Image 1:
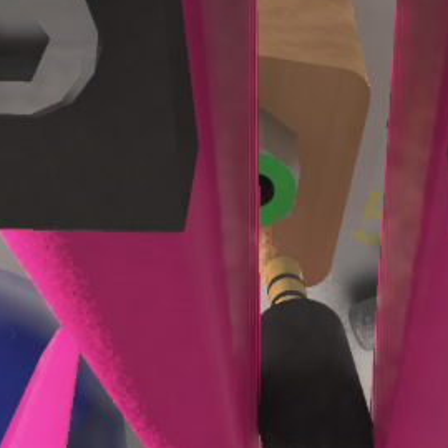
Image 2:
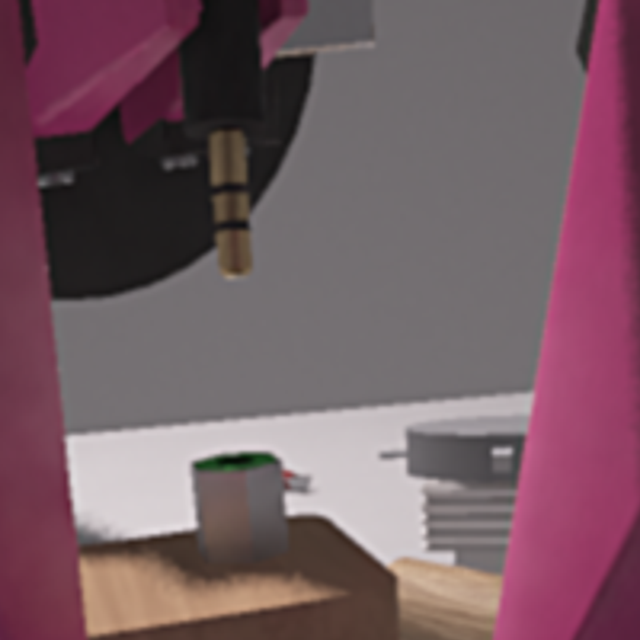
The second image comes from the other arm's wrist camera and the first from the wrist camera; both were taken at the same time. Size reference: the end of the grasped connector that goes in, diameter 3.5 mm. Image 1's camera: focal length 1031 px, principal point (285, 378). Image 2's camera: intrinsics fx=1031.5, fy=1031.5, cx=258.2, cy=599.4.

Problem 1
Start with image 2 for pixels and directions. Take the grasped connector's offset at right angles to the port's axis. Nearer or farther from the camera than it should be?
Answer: farther
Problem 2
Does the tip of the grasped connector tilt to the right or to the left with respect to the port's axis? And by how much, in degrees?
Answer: 1° left
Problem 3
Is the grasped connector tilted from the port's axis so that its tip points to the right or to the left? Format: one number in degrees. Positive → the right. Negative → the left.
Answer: -1
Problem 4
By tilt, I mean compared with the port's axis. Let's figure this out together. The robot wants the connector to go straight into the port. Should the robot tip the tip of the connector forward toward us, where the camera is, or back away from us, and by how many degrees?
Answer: Back away from us, 9 degrees.
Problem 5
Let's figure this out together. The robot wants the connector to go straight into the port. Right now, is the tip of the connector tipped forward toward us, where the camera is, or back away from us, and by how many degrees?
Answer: Forward toward us, 9 degrees.
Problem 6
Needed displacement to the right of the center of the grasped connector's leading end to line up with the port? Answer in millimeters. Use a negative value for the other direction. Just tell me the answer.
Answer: -2
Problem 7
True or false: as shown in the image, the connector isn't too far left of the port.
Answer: True
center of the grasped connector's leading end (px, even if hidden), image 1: (282, 271)
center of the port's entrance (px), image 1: (255, 190)
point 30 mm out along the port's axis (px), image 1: (255, 358)
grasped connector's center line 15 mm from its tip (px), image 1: (298, 347)
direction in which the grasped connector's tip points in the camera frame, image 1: [-0.09, -0.51, 0.85]
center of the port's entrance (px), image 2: (235, 461)
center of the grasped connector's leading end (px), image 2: (236, 276)
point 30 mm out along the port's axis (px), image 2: (207, 154)
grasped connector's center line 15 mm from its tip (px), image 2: (224, 119)
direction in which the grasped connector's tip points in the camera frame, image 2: [0.07, 0.98, 0.19]
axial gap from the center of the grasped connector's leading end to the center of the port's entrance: 19 mm
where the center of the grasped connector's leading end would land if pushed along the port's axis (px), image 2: (251, 455)
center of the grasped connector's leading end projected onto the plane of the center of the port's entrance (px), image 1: (278, 177)
